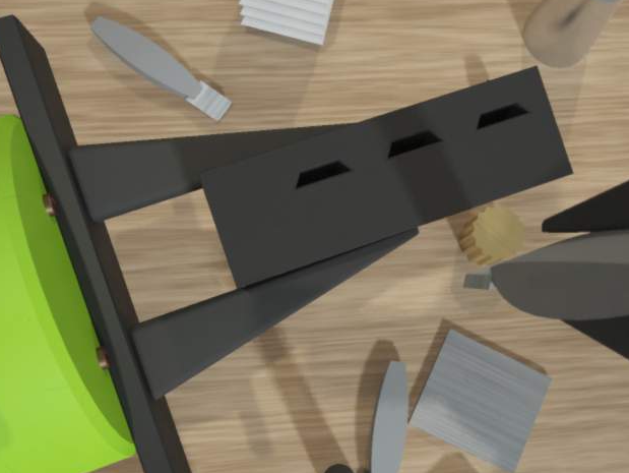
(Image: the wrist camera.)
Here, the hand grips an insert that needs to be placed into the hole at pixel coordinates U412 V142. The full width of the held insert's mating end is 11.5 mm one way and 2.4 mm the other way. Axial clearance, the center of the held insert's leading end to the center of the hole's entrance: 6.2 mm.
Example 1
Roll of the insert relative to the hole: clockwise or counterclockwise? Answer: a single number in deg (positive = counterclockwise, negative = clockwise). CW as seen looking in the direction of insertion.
1
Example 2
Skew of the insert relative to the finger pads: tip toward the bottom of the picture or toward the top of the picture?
Down
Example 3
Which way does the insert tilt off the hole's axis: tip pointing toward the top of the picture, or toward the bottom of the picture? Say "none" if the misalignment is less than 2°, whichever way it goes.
none
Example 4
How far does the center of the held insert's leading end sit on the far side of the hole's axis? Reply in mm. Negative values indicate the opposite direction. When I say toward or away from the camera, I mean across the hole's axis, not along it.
3.7
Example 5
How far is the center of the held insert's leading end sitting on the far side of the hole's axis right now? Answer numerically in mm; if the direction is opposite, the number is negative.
3.7
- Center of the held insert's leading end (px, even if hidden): (485, 272)
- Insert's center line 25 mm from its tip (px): (531, 272)
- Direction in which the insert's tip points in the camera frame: [-0.12, 0.04, 0.99]
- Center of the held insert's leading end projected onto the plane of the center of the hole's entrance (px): (476, 272)
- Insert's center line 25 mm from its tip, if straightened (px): (531, 272)
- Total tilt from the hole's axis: 0°
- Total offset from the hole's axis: 31.1 mm
